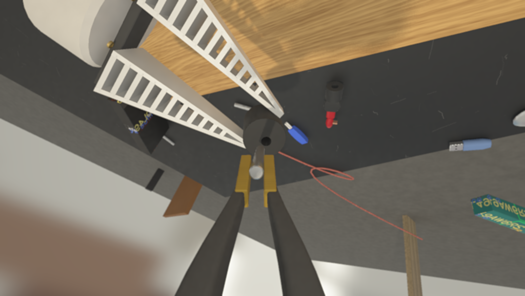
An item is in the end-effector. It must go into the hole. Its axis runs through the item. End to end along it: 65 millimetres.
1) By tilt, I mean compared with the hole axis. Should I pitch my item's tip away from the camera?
No.

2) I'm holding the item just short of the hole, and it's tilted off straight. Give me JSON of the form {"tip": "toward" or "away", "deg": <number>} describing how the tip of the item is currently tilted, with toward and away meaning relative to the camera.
{"tip": "away", "deg": 22}

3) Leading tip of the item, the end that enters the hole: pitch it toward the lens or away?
Toward the lens

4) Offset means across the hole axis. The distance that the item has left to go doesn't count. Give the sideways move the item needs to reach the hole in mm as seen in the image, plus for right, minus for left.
+5.0 mm

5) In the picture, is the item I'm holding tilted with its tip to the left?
No
